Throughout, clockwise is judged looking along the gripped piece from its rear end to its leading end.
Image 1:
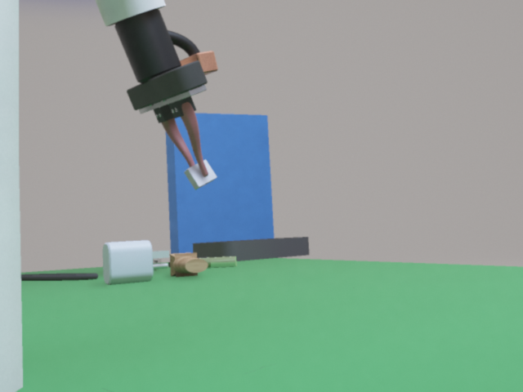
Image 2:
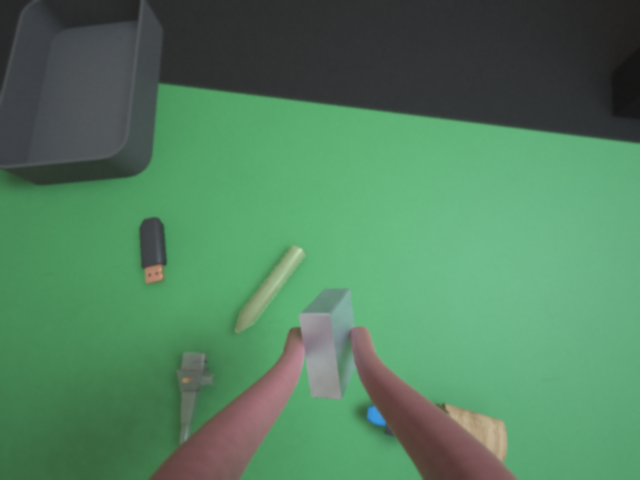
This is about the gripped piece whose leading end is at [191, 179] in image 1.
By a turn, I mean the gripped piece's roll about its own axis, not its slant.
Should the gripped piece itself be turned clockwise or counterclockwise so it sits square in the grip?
counterclockwise

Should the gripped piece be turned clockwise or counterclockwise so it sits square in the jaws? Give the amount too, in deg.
counterclockwise, 18 deg
